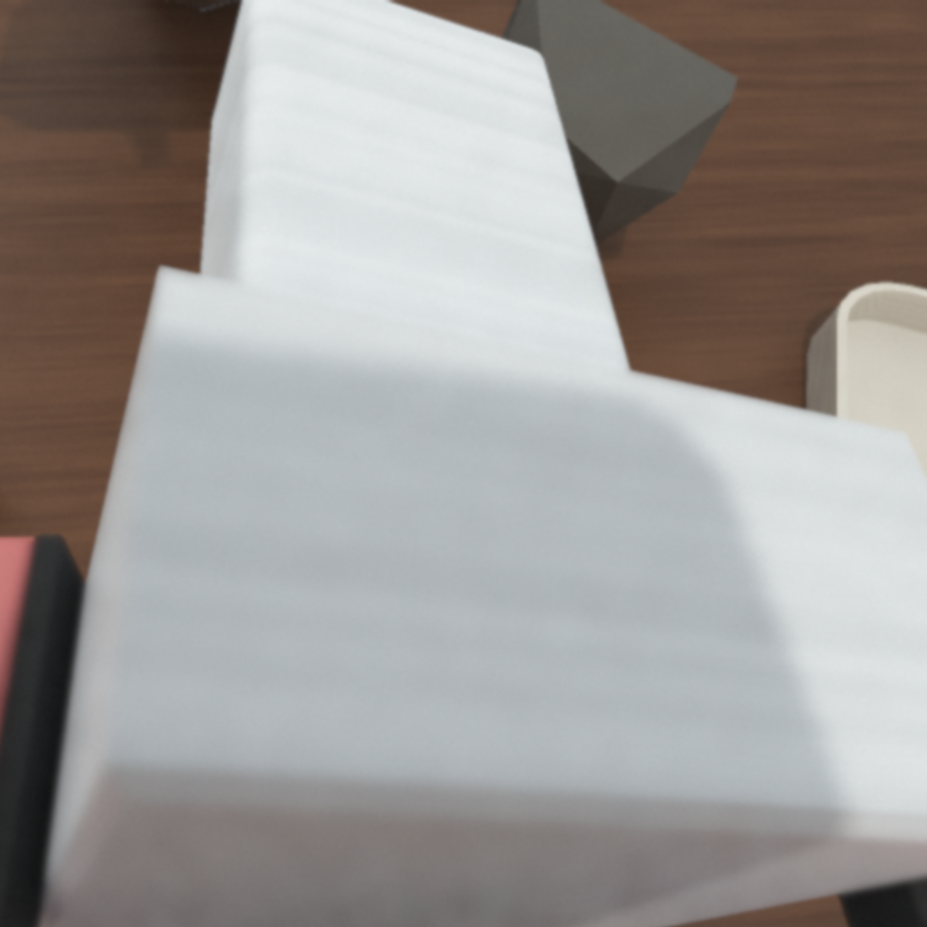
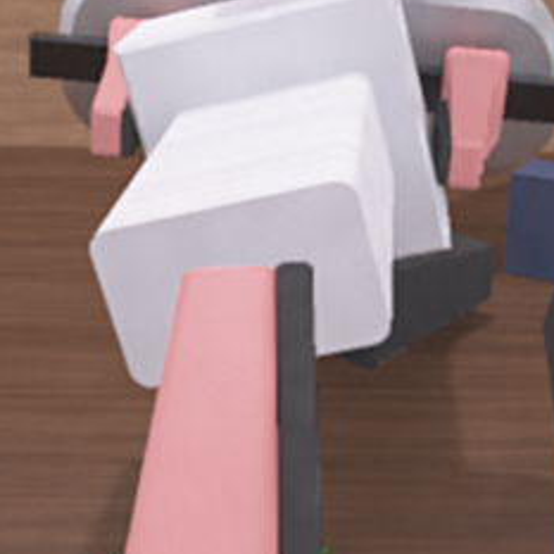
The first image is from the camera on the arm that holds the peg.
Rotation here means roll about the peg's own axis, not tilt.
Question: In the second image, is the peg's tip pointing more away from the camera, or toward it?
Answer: Toward

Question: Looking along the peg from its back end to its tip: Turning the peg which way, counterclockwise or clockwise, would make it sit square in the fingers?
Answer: Counterclockwise

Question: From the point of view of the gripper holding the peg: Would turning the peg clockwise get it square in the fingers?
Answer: No
